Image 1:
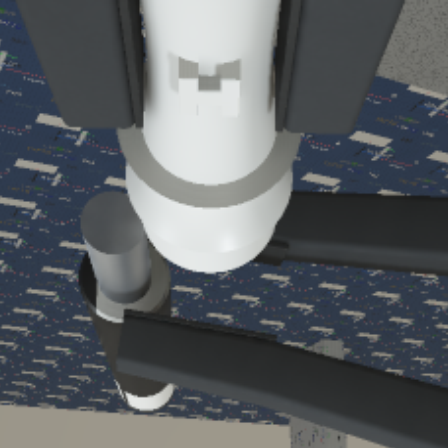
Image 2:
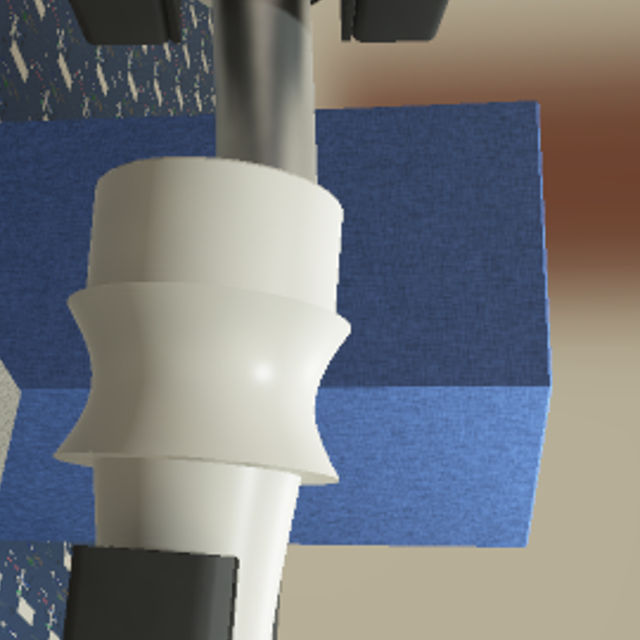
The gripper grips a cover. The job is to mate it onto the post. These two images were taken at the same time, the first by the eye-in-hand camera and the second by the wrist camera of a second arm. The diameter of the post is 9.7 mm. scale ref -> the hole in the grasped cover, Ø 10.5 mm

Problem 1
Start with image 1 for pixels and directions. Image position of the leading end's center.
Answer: (209, 209)
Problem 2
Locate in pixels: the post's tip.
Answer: (113, 222)
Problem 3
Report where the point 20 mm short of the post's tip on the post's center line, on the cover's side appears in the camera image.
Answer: (101, 166)
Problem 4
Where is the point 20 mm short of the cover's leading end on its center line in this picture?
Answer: (209, 133)
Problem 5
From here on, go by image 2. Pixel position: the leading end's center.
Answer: (220, 201)
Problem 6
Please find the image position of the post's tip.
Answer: (268, 242)
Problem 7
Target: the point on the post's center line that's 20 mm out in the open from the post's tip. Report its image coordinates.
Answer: (275, 448)
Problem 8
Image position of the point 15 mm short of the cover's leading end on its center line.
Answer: (205, 380)
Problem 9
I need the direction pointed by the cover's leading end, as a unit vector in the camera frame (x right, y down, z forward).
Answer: [0.08, -0.99, 0.08]
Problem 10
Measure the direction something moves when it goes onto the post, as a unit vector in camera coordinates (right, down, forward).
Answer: [-0.04, -0.99, 0.12]
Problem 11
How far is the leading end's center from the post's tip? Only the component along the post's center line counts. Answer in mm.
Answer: 1.3 mm
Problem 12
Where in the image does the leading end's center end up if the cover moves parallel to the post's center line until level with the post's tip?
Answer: (220, 186)
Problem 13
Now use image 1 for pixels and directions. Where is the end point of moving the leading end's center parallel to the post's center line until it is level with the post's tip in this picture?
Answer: (209, 212)
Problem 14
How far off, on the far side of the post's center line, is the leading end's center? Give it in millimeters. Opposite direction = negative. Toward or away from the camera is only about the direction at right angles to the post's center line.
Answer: 1.1
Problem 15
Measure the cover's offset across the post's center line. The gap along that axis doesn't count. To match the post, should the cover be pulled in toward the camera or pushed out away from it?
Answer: Pulled in
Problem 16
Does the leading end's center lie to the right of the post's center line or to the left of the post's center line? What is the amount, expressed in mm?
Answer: 14.4 mm right
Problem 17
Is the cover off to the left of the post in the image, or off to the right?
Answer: It's off to the right.
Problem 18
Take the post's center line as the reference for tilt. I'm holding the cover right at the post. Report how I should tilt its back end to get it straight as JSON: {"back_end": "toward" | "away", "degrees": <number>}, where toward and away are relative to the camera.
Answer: {"back_end": "toward", "degrees": 7}
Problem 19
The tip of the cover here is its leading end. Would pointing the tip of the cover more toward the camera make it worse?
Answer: Yes
